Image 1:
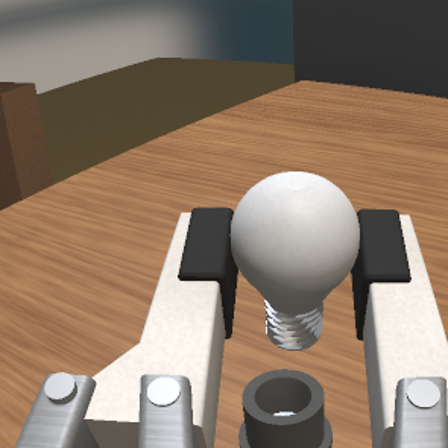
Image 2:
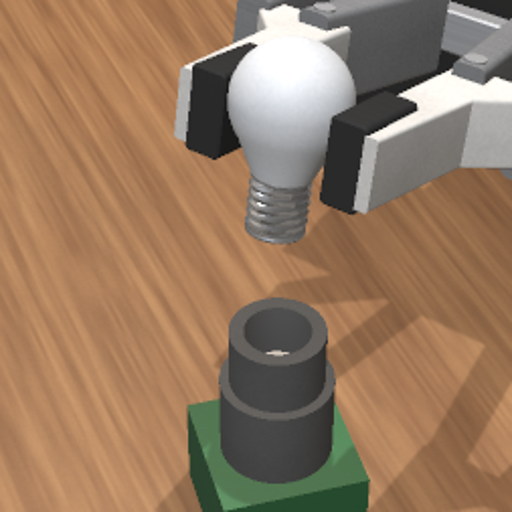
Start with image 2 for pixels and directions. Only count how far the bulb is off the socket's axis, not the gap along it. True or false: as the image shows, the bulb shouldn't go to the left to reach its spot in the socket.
True
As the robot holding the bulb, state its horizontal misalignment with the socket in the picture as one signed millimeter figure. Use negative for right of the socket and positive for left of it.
+0.9 mm
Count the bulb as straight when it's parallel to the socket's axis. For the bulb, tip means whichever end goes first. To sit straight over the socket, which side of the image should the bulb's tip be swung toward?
Right
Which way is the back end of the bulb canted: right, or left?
It's canted right.
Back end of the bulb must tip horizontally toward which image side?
Left
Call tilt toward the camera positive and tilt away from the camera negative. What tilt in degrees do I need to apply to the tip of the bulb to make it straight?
-13°
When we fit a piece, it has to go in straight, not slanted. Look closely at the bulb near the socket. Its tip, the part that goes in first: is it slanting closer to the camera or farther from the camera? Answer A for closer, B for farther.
A
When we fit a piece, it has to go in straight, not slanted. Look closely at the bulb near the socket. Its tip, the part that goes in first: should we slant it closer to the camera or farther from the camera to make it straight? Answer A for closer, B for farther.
B
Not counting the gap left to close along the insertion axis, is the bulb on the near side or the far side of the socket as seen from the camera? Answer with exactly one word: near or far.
far
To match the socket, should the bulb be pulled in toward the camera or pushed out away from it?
Pulled in
